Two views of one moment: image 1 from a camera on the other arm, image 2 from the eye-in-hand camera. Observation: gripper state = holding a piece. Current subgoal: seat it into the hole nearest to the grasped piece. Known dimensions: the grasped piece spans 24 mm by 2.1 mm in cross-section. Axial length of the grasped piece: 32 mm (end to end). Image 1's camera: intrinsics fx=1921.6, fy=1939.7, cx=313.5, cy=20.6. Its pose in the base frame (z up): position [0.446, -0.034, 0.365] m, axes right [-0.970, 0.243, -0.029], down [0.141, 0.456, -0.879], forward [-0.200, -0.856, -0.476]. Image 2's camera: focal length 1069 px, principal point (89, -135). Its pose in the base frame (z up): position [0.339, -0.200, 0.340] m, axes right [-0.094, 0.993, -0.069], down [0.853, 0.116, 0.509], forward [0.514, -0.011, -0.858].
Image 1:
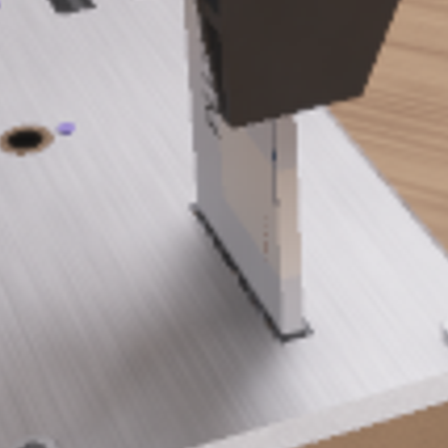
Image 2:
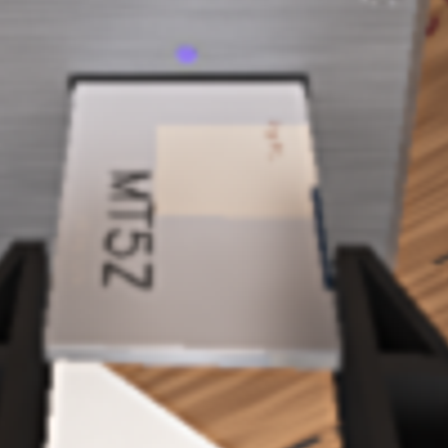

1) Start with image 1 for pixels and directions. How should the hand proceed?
It's lined up and straight, so slide it straight in.
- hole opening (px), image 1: (248, 266)
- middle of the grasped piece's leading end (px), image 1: (248, 265)
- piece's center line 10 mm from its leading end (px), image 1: (243, 180)
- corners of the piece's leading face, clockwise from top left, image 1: (197, 206), (216, 201), (304, 330), (283, 336)
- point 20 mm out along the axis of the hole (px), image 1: (238, 91)
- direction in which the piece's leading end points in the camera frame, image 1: [0.03, 0.88, 0.47]
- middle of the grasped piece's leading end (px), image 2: (188, 88)
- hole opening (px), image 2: (187, 87)
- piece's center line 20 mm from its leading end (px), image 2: (189, 239)
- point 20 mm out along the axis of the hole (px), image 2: (189, 237)
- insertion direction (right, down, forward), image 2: [0.07, -0.51, 0.86]
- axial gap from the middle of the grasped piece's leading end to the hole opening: 0 mm
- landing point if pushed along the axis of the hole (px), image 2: (188, 87)
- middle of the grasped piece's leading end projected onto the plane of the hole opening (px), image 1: (248, 267)
